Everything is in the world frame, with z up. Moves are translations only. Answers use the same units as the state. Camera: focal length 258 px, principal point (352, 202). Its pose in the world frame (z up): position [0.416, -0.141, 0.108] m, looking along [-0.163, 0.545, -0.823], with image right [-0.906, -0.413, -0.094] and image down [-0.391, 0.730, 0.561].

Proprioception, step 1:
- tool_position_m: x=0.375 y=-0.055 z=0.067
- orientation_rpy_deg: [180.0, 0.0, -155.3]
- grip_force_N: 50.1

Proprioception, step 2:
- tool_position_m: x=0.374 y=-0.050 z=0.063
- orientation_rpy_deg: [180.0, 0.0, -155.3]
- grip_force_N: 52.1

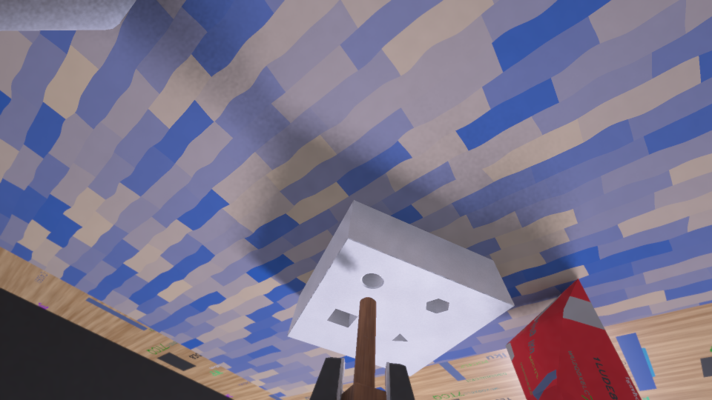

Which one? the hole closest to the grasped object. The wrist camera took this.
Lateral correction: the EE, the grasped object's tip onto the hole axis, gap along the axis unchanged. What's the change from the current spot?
x=0.000 y=-0.003 z=0.000
